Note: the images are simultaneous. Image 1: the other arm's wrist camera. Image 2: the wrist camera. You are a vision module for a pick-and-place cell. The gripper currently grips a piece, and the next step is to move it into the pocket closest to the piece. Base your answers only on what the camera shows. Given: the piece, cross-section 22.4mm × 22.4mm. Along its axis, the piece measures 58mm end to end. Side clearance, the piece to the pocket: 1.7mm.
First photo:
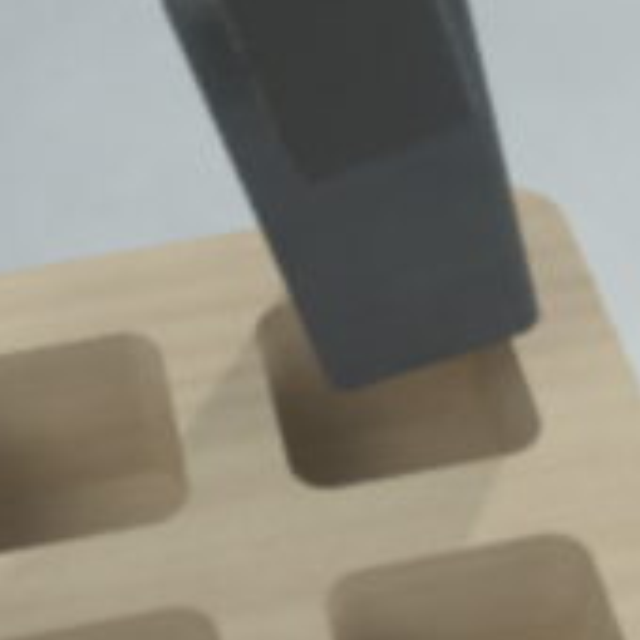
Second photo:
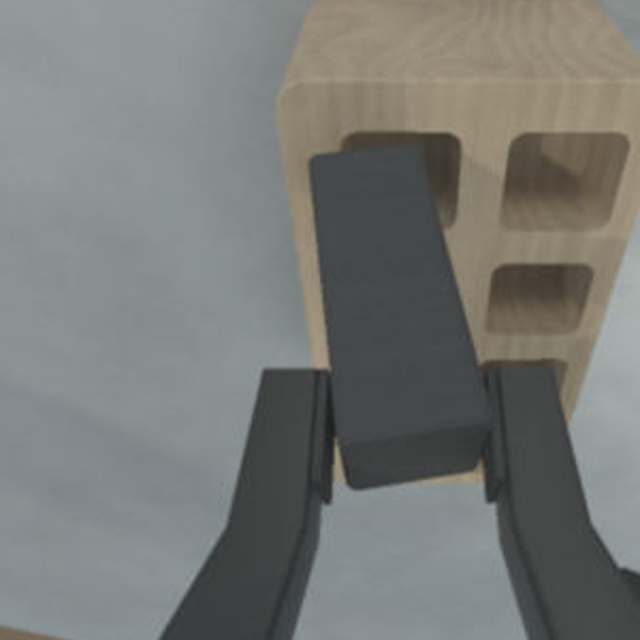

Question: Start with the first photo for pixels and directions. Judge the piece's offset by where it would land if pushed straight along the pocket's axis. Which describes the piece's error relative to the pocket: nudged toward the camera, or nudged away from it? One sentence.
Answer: It's nudged away from the camera.
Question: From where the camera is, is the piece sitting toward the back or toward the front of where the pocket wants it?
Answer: back
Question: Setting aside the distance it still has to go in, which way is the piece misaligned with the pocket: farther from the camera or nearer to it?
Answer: Farther
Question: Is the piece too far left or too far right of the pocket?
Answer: right
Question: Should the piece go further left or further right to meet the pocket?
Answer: left
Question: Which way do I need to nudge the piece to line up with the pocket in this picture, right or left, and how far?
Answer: Left, 1.8 mm
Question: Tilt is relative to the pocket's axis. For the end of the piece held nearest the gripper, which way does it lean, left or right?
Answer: left
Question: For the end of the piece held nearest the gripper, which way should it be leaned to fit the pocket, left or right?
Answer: right
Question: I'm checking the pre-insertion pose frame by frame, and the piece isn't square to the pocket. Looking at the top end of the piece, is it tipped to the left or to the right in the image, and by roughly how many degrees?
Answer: To the left, about 9.7°
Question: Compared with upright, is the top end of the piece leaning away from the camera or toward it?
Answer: toward
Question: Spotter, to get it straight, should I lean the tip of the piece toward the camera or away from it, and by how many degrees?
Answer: Toward the camera, 11.8°
